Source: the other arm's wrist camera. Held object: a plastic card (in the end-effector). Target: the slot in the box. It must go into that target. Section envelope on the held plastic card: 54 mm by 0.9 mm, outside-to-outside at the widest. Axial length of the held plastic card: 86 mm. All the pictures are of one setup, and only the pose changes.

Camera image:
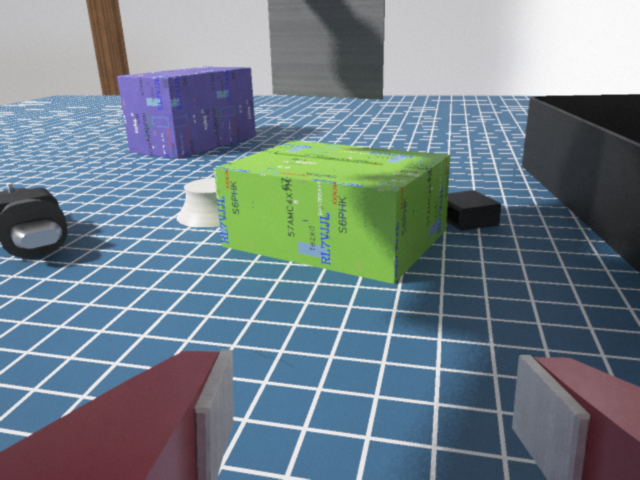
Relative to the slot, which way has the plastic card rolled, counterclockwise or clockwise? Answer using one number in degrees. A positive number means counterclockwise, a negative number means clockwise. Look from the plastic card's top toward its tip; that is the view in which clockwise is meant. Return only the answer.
0.0
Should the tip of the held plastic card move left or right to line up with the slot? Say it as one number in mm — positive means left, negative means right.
+0.2

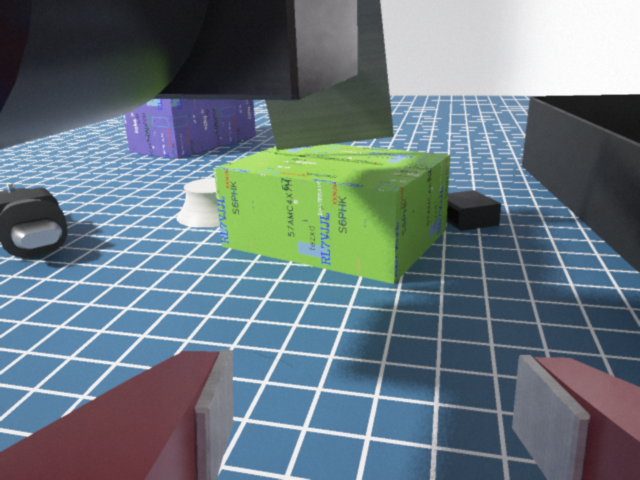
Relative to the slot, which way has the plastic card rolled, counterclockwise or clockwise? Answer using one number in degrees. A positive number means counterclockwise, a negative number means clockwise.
+22.8
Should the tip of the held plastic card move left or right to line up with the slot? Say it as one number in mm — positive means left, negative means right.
+3.9

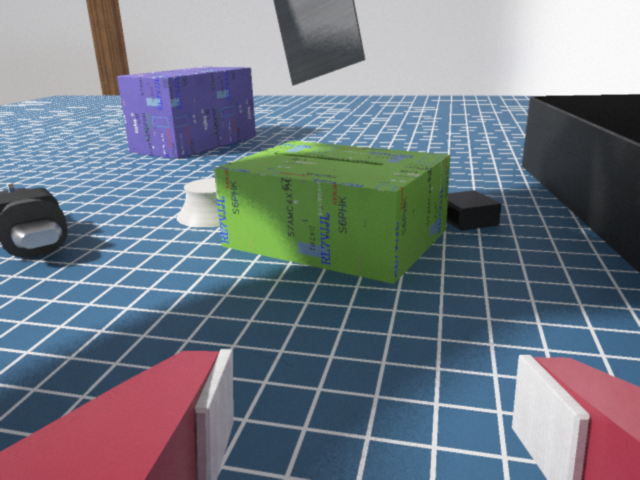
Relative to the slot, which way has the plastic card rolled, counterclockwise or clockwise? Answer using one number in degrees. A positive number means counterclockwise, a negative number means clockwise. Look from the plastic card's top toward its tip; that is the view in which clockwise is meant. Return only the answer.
-23.8
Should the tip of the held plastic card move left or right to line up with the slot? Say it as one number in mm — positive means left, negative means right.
+0.6

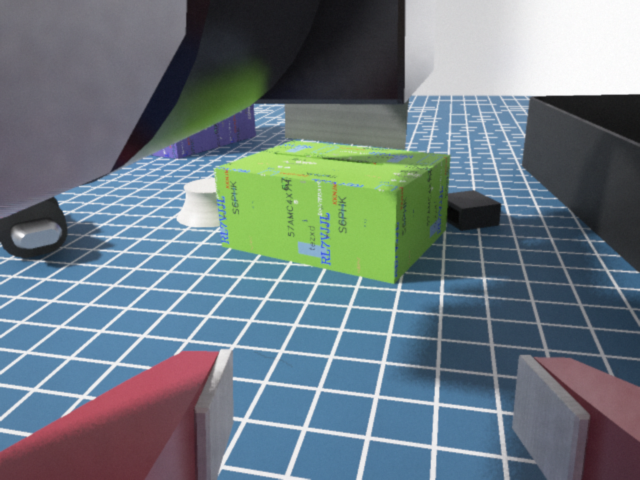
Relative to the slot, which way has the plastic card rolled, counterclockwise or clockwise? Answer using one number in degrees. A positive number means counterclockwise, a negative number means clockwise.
+8.2
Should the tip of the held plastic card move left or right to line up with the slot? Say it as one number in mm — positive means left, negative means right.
+7.5

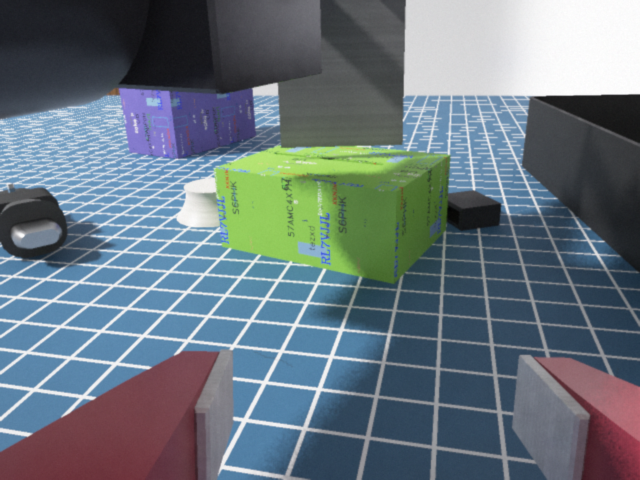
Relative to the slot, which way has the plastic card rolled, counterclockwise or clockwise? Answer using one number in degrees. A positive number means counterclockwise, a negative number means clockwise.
+28.7
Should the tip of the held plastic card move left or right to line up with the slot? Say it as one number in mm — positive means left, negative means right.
+7.1

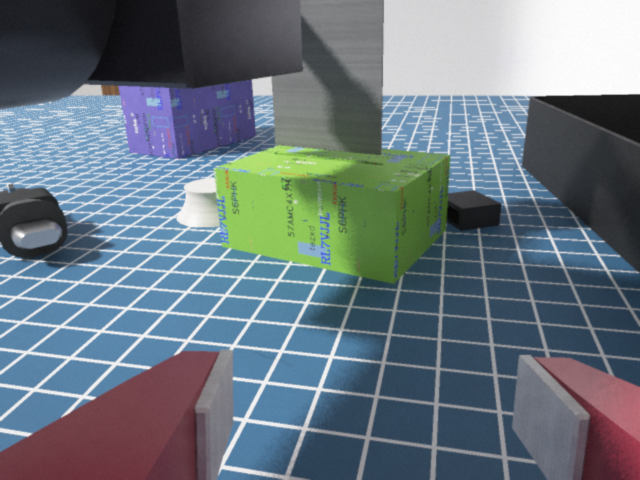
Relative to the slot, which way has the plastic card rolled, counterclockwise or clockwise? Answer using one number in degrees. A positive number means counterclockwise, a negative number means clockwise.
0.0
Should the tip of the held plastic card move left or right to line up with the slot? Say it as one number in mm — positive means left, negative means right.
0.0

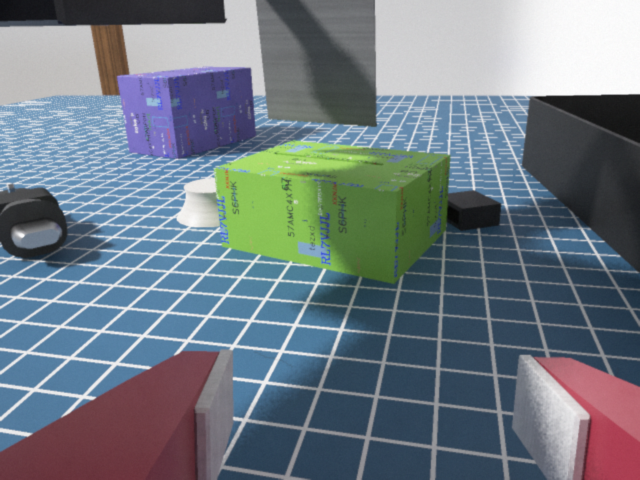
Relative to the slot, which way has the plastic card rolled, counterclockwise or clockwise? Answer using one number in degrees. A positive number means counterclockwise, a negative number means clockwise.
+1.5
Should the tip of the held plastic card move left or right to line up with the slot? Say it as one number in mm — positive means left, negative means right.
-2.4

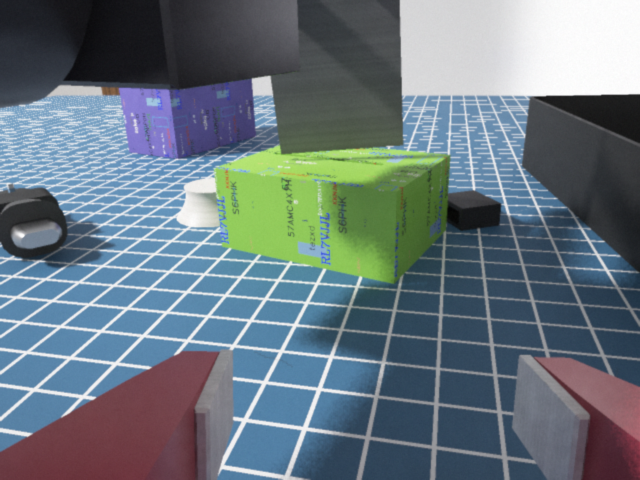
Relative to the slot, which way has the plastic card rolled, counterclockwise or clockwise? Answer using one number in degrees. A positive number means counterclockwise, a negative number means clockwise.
+26.1
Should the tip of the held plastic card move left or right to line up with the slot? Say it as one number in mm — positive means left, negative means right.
+7.0
